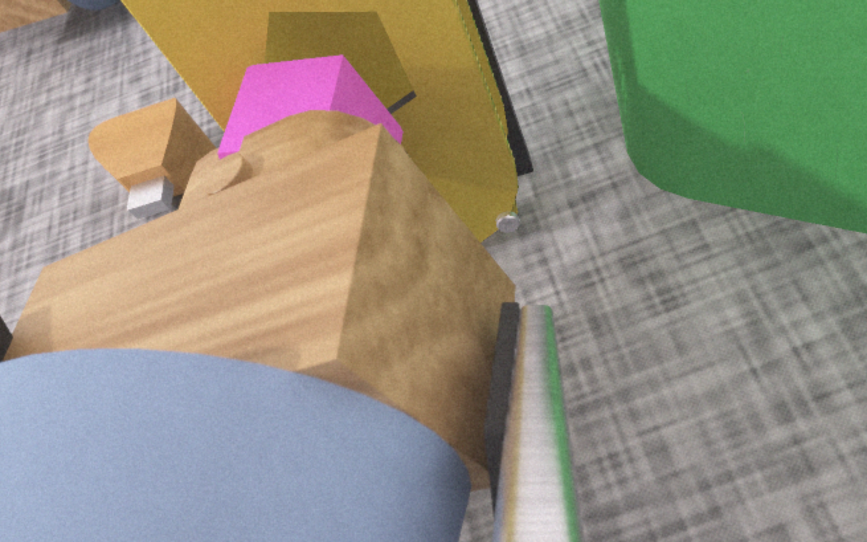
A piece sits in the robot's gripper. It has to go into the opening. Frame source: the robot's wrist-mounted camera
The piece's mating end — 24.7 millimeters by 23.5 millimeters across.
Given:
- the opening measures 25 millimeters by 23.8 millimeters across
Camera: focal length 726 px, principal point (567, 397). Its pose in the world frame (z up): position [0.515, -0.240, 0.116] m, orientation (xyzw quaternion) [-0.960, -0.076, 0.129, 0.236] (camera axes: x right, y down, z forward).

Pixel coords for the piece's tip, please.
(324, 113)
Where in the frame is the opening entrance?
(335, 76)
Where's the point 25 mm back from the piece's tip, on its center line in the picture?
(295, 227)
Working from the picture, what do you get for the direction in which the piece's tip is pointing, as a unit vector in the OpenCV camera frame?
[0.00, -0.87, 0.50]
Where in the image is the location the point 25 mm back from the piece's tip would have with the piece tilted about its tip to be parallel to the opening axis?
(324, 222)
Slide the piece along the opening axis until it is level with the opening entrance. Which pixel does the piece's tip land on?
(324, 105)
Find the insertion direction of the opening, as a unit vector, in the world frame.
[-0.38, 0.92, 0.00]
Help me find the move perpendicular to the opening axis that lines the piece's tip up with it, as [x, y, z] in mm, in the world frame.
[4.0, 1.7, 4.3]
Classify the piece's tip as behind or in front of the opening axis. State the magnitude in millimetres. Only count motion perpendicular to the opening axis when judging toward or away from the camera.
behind, 5.8 mm
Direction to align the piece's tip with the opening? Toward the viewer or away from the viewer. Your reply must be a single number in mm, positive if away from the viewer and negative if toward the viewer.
-5.8
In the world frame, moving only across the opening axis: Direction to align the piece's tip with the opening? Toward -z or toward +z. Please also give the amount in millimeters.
+z, 4.3 mm
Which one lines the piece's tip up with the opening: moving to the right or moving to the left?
right
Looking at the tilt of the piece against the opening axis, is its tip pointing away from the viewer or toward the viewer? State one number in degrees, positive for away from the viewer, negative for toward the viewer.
-4
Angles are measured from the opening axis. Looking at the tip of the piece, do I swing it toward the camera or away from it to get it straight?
Away
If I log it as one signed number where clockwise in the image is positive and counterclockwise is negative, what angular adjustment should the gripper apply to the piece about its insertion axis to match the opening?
12°
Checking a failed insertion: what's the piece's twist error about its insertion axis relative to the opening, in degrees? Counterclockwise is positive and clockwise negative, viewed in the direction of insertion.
12°
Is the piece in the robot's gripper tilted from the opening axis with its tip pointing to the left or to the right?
right
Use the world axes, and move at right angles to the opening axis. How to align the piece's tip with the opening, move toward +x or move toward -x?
+x
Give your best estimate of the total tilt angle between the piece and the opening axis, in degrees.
10 deg
